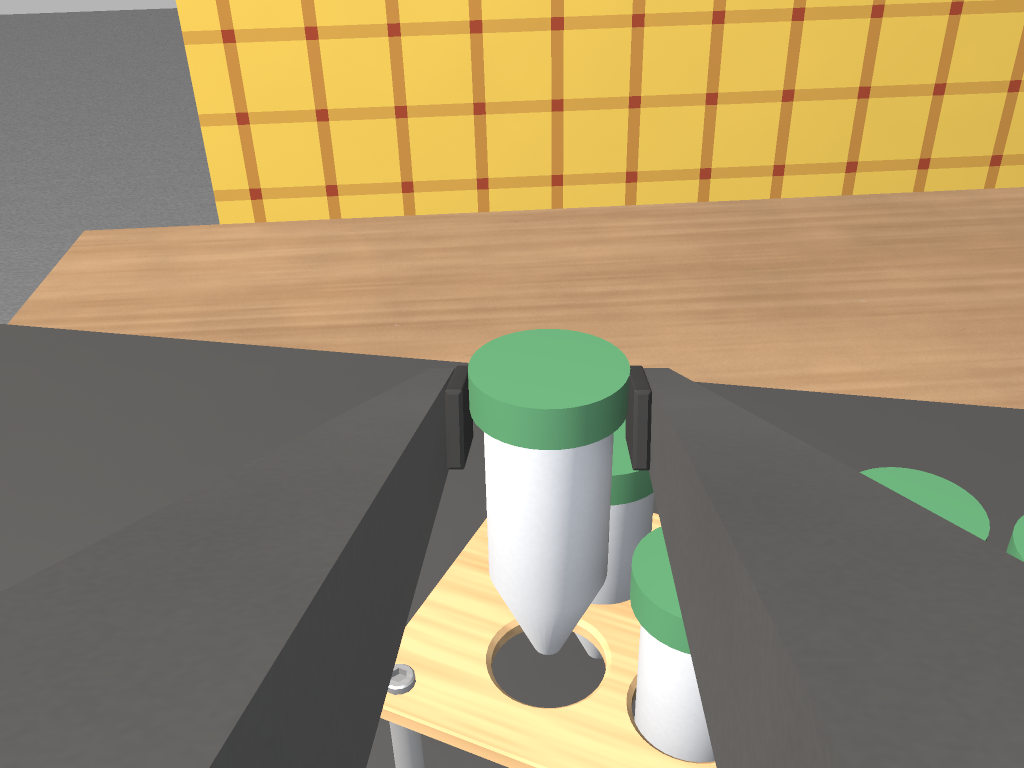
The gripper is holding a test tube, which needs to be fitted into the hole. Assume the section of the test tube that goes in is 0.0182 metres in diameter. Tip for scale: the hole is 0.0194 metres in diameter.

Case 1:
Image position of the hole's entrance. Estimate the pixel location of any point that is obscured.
(548, 657)

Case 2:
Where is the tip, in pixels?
(547, 644)

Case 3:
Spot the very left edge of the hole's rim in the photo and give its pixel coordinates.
(491, 657)

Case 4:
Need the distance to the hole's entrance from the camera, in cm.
16.7 cm

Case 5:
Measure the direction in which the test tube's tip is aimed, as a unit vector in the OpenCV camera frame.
[0.02, 0.86, 0.51]

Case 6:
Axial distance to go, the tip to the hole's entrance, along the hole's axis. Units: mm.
6 mm

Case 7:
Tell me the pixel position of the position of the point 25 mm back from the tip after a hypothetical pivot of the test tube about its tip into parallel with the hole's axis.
(546, 525)

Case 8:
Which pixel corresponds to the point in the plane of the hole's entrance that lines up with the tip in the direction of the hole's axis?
(547, 669)

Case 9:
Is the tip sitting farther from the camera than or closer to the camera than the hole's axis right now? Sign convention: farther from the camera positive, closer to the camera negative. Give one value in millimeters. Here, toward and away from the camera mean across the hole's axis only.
-3

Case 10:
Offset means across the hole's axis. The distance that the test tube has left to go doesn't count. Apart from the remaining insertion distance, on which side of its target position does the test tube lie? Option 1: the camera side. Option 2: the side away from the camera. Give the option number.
1

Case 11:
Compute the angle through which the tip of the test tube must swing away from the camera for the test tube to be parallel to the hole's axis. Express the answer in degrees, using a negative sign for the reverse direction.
1.0

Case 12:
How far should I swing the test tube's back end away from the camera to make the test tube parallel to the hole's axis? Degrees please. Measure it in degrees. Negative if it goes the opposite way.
-1.0

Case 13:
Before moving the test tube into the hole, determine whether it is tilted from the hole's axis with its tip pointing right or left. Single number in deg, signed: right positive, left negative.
-0.4

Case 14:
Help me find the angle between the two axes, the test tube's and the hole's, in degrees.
1.1
